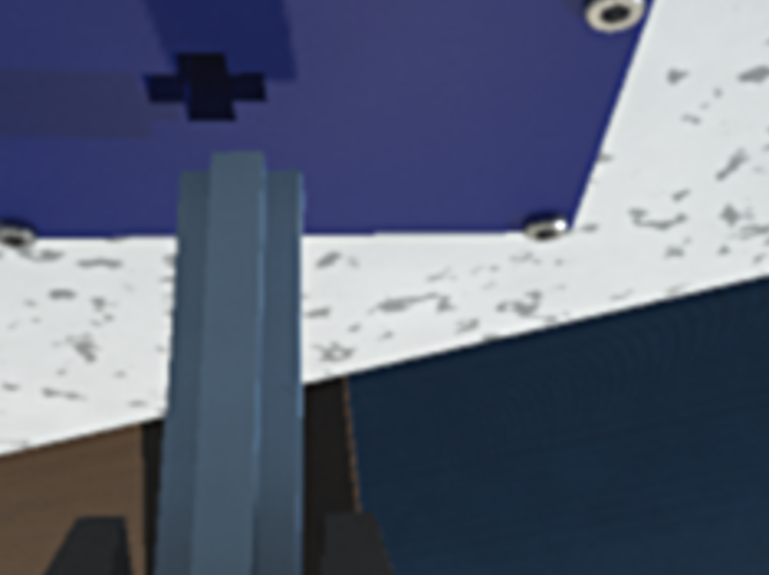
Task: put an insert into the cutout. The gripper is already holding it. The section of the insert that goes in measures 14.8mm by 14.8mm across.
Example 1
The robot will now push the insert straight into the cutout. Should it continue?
Not yet. Move the insert 5.2 mm left and 4.3 mm towards the camera. Then push it straight in.
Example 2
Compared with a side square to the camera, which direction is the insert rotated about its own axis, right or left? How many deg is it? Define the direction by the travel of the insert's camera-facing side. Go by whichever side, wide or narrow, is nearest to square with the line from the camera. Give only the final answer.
left, 6 degrees
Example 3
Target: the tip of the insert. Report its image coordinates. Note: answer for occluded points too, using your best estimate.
[243, 183]
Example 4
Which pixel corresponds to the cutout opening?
[205, 88]
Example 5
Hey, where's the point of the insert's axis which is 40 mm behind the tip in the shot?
[232, 498]
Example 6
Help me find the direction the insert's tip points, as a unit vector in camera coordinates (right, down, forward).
[-0.01, -0.90, 0.44]
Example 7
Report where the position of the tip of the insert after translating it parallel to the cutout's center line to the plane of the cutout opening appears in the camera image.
[245, 110]
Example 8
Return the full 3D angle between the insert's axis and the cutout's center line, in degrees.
0 degrees
